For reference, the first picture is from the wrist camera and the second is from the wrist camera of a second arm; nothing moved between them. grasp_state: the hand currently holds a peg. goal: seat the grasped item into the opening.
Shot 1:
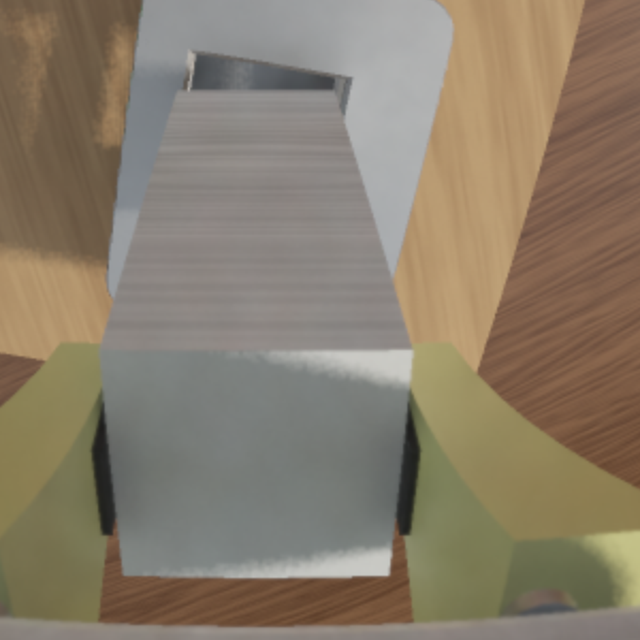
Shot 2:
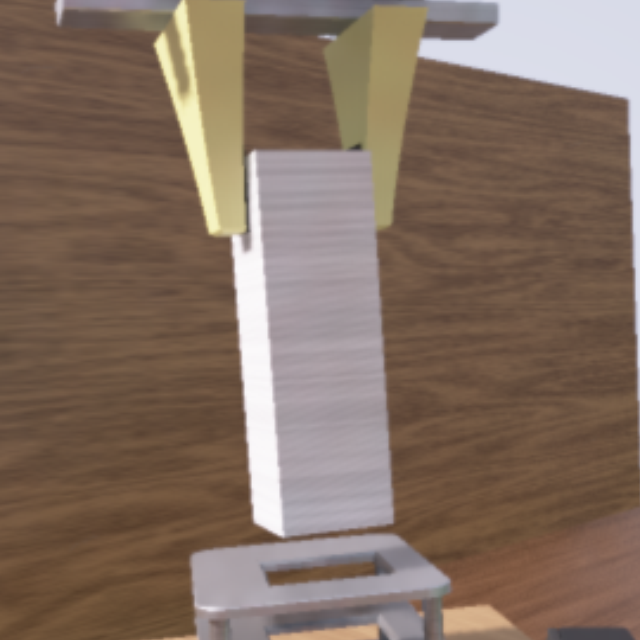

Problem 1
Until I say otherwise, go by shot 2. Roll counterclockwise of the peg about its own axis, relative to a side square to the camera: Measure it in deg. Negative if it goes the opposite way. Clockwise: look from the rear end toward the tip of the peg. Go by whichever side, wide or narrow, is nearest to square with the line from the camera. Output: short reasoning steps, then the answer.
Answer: Across its tip, its midline runs from (268, 529) to (374, 516)
Square to the camera, that would run from (266, 526) to (377, 518)
So it's rolled about 17° counterclockwise
So: 17
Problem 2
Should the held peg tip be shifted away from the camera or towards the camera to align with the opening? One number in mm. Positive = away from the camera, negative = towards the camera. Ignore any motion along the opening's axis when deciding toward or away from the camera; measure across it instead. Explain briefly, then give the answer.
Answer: Shot 2: tip at (322, 522), opening at (325, 567)
Shot 1: tip at (256, 165), opening at (257, 140)
Let g be the gap along the axis, d the offset away from shot 2's camera, and s the offset to the right in shot 2
s ≈ -0.1 mm
In shot 2 it looks 12.2 mm out along the axis: 0.98 g + 0.2 d = 12.2
In shot 1 it looks 4.8 mm out along the axis: 0.31 g + 0.91 d - 0.28 s = 4.8
Solving: g = 12.2 mm, d = 1.1 mm
So: -1.1
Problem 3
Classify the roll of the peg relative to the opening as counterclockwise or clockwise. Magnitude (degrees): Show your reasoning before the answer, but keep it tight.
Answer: Across its tip, its midline runs from (268, 529) to (374, 516)
Matched to the opening, that would run from (266, 527) to (376, 517)
So it's rolled about 10° counterclockwise
So: Counterclockwise, 10 deg
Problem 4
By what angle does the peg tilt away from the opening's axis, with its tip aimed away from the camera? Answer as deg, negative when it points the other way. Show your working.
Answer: If it were straight, the peg would be seen about 81° from end-on
It's seen about 81° from end-on
Its rear end leans 81 - 81 = 0°
So: 0
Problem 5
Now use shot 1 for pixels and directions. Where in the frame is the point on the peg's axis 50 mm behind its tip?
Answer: (256, 279)
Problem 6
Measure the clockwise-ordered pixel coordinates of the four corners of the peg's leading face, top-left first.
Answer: (177, 91), (334, 91), (330, 235), (181, 235)
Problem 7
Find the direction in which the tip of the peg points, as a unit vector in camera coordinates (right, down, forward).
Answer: [0.00, -0.40, 0.92]
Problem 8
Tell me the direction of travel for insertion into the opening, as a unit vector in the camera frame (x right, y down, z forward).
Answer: [0.00, -0.40, 0.92]
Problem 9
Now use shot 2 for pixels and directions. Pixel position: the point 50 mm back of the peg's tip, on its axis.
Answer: (309, 336)
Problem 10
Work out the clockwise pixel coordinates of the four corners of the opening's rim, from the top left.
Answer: (262, 562), (373, 551), (394, 573), (272, 585)
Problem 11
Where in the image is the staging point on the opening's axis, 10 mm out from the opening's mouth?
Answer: (323, 531)
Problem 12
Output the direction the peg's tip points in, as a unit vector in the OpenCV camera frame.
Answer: [0.06, 0.99, 0.12]
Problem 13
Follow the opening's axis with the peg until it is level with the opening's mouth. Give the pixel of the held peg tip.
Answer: (325, 566)
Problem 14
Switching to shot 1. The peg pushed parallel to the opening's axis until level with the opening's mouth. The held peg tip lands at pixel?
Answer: (256, 145)
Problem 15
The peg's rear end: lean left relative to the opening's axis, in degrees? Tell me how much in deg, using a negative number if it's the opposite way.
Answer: 0
